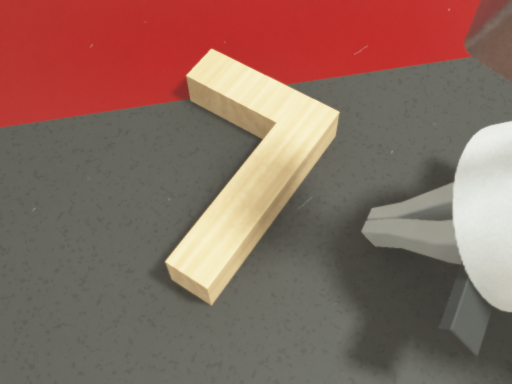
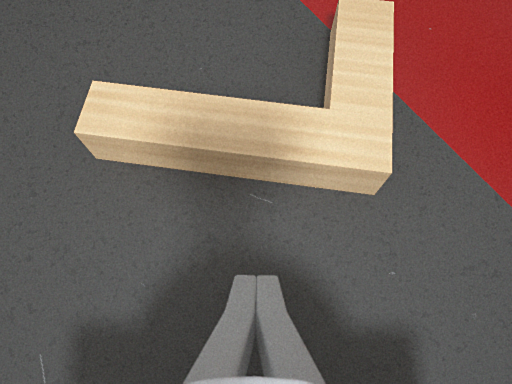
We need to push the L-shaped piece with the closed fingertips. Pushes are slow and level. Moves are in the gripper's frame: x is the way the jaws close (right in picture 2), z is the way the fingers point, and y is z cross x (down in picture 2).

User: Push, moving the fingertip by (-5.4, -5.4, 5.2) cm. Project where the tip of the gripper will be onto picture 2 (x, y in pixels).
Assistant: (136, 115)

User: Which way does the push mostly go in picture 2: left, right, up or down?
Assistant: up

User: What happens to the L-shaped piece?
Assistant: It slides, and turns clockwise by about 15° (seen from above).
